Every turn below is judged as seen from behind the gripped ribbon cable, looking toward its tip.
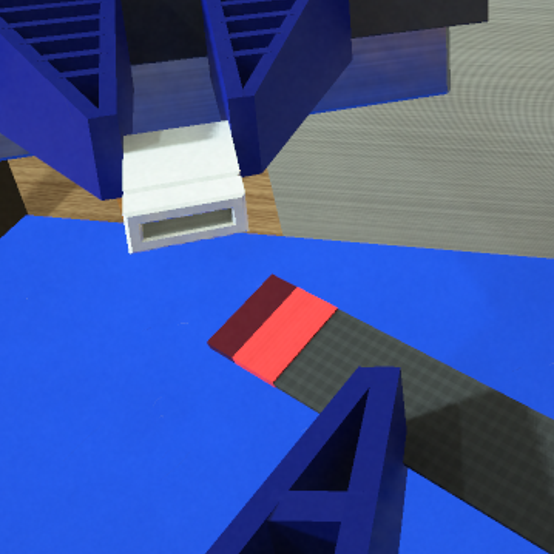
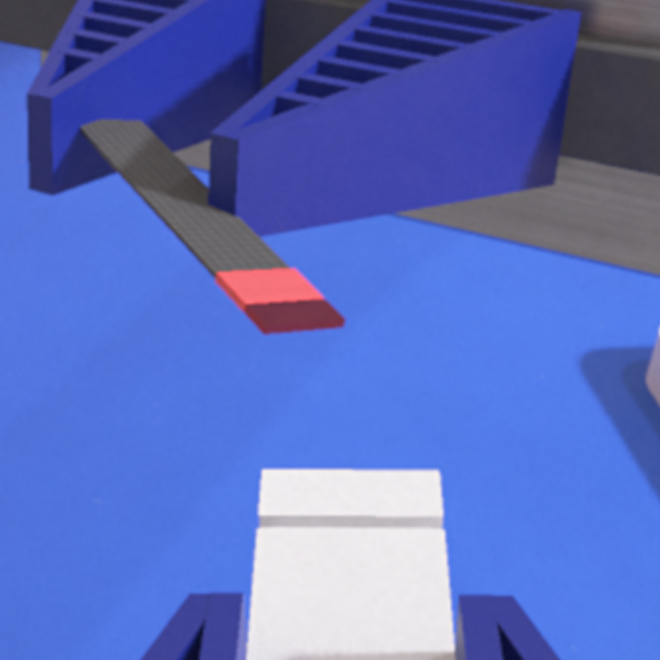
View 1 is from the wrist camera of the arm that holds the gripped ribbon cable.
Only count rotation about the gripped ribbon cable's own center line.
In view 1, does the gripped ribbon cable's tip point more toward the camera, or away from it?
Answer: Away

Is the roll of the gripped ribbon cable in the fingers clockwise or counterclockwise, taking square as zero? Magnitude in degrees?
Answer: 19° counterclockwise

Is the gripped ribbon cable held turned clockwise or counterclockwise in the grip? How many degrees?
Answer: 19° counterclockwise
